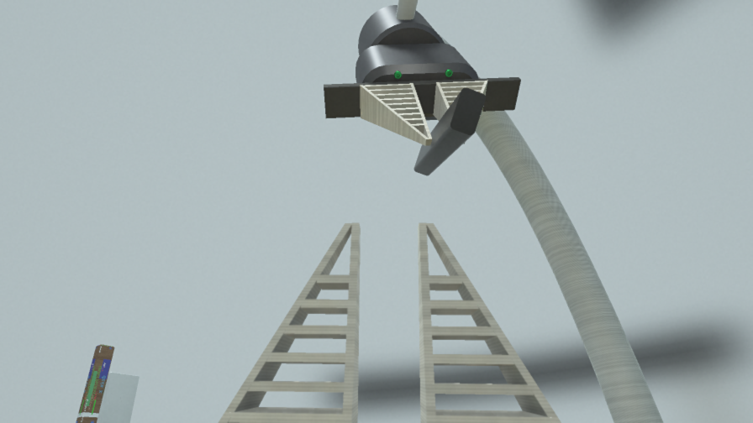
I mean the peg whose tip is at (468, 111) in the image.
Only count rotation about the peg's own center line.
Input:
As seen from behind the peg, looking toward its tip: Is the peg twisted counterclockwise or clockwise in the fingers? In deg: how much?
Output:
Counterclockwise, 23°

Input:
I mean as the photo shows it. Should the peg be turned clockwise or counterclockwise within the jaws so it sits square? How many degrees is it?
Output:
Counterclockwise, 23°

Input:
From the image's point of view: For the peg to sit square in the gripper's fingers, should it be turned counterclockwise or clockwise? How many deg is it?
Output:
Counterclockwise, 23°

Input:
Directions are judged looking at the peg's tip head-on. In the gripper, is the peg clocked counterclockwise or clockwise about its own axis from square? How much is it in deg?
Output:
Clockwise, 23°

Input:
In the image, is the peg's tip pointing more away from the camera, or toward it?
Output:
Toward
